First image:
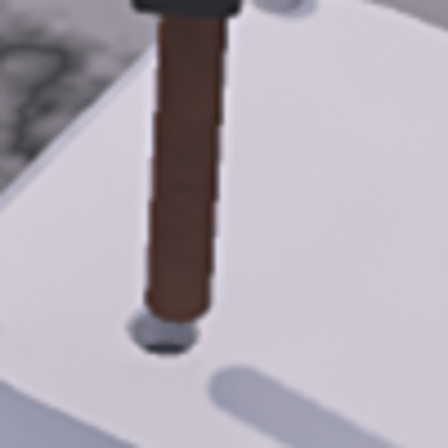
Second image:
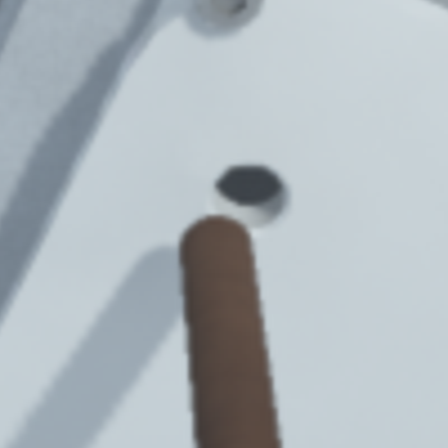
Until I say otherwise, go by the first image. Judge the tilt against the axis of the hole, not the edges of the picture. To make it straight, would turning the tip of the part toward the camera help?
No

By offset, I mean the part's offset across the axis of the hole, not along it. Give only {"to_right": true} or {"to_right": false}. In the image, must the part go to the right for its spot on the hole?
{"to_right": false}

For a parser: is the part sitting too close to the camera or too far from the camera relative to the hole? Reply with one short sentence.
It is too close to the camera.
